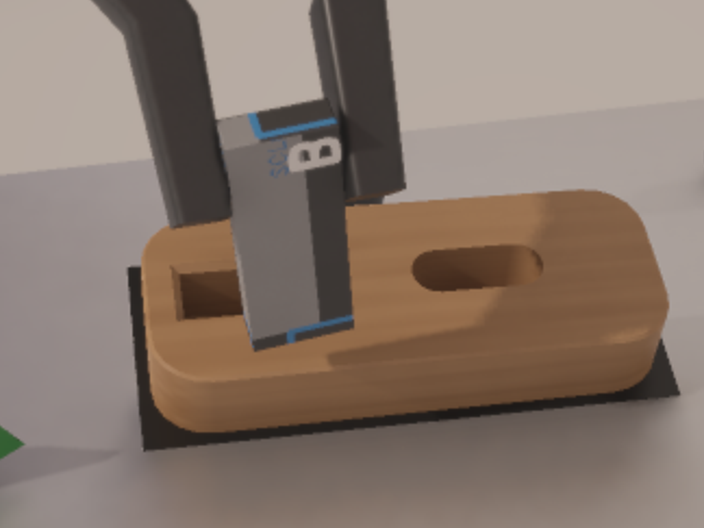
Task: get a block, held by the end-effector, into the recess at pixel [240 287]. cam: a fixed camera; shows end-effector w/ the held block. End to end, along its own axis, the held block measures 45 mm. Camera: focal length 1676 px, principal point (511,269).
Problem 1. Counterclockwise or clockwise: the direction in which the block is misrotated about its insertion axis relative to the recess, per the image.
counterclockwise

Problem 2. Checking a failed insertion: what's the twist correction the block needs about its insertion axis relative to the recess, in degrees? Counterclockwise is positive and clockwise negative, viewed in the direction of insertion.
-6.3°

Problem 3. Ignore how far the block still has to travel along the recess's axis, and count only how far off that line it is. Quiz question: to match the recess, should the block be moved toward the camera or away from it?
Away from it

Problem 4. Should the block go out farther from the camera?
Yes

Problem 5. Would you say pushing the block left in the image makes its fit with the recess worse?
No

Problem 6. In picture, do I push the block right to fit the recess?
No

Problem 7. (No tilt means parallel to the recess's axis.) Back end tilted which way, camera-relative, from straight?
Away from the camera.

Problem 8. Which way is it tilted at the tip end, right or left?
right

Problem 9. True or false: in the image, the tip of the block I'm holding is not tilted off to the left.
True

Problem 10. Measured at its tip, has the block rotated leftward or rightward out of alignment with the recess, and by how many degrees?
Rightward, 5.9°
